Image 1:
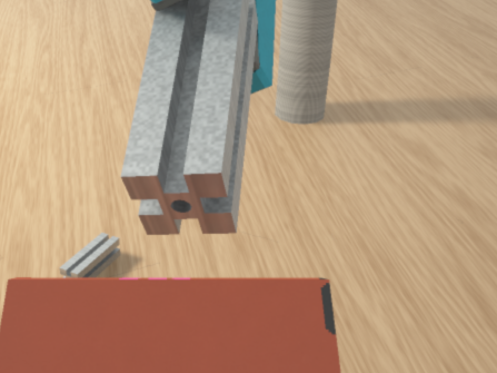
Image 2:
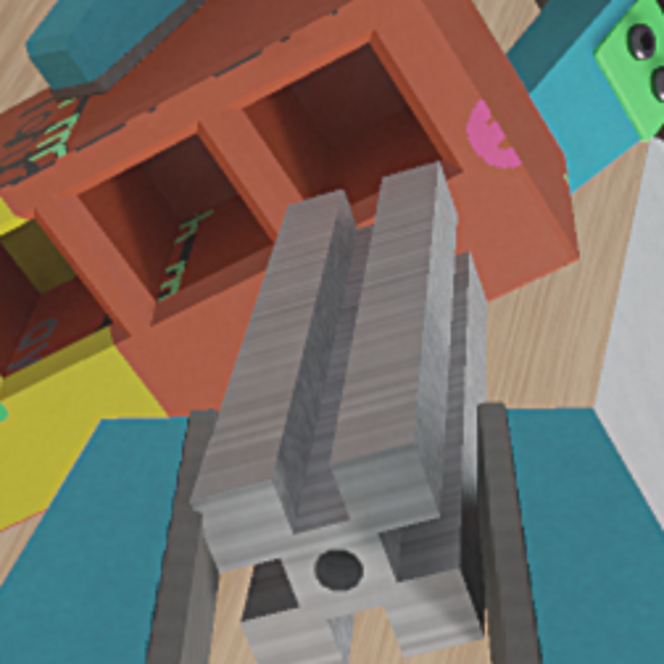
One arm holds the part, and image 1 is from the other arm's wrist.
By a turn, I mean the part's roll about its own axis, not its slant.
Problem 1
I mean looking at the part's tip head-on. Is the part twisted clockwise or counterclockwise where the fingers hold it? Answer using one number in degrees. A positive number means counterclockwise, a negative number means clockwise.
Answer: -17.3
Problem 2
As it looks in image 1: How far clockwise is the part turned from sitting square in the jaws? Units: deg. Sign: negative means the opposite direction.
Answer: 17.3
